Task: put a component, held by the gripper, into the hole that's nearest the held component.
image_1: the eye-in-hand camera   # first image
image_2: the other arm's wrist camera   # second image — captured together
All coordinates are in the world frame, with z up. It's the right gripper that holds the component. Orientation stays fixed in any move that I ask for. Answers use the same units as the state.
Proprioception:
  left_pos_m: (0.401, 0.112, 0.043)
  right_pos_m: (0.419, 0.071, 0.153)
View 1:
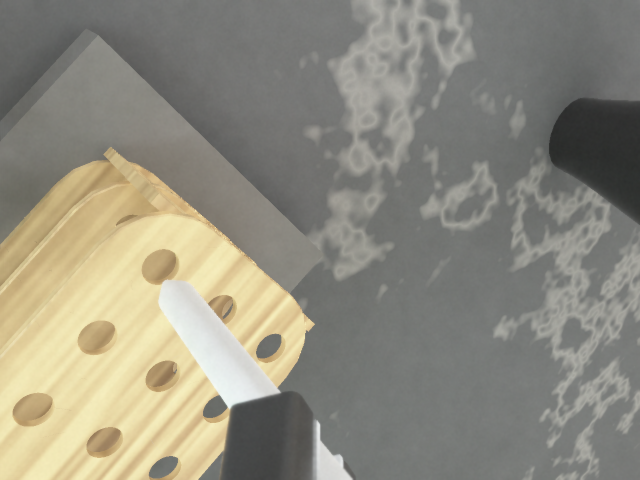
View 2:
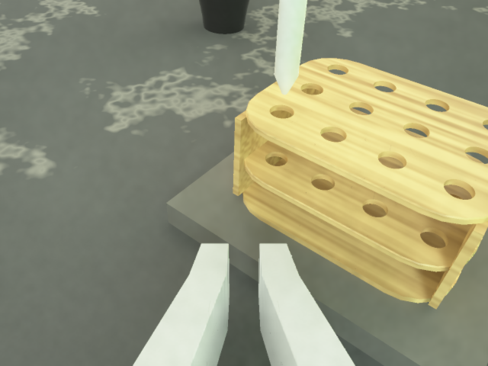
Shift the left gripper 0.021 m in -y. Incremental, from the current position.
(0.000, -0.021, 0.000)
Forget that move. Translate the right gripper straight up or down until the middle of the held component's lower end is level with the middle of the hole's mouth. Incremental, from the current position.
(0.000, 0.000, -0.009)
